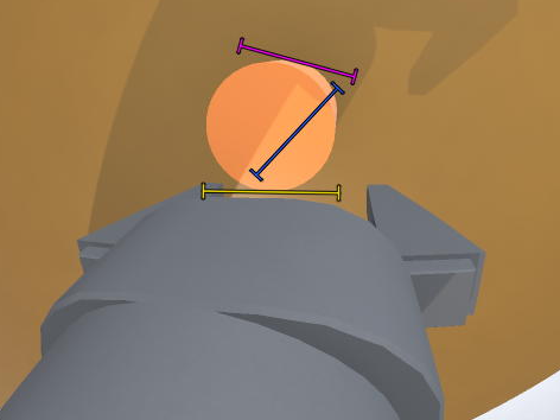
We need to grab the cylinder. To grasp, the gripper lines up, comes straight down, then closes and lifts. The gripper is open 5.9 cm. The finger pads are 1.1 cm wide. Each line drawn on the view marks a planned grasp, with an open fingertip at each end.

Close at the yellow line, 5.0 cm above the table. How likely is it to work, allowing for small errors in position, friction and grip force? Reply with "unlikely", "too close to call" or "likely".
unlikely
